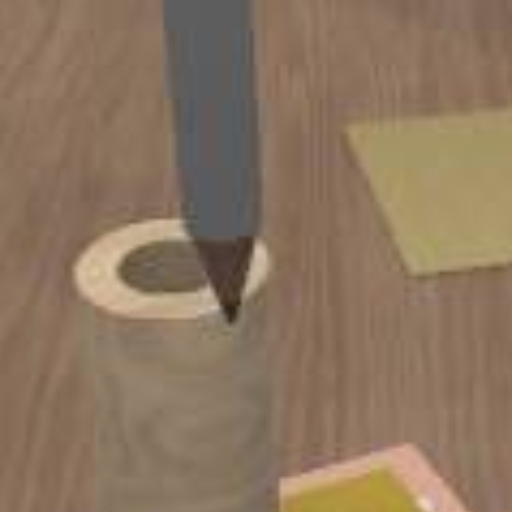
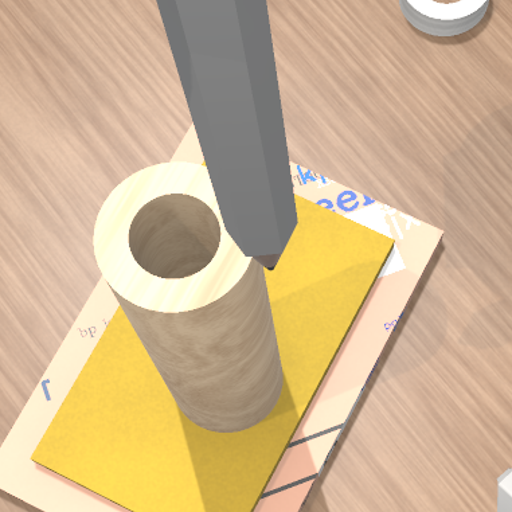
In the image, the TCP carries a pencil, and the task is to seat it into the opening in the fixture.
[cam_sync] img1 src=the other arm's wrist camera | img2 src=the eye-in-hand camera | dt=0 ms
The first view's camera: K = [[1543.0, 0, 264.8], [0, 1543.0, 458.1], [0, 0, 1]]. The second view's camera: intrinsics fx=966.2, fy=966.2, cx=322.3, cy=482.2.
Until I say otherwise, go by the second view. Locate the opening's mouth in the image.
(174, 235)
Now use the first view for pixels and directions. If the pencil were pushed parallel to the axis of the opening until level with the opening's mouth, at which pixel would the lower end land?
(231, 322)
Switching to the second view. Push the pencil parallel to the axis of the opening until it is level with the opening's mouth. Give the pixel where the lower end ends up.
(271, 268)
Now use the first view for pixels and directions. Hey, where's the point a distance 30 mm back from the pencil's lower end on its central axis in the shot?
(210, 53)
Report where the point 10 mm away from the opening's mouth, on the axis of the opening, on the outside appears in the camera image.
(165, 187)
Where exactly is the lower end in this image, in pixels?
(231, 321)
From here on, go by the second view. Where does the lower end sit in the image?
(270, 267)
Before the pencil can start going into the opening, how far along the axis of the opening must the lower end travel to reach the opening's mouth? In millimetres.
0.2 mm
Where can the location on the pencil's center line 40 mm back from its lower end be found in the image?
(230, 84)
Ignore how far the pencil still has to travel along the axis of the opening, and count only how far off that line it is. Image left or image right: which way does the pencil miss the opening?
Image right
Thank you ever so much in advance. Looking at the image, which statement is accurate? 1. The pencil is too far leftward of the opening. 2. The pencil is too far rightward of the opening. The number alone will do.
2
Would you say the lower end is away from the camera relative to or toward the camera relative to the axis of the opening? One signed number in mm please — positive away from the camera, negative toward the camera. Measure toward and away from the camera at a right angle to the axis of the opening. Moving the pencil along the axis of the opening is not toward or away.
-8.2
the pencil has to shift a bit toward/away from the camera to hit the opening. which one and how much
away, 8.2 mm
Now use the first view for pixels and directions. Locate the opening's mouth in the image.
(172, 266)
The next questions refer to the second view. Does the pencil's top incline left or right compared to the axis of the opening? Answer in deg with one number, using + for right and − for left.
-1
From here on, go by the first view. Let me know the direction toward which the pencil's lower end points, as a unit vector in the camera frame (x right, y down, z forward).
[0.05, 0.80, 0.60]
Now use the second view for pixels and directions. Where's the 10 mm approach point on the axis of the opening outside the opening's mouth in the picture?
(161, 199)
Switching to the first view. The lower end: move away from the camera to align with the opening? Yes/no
Yes
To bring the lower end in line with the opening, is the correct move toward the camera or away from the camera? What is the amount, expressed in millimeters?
Away, 12.7 mm
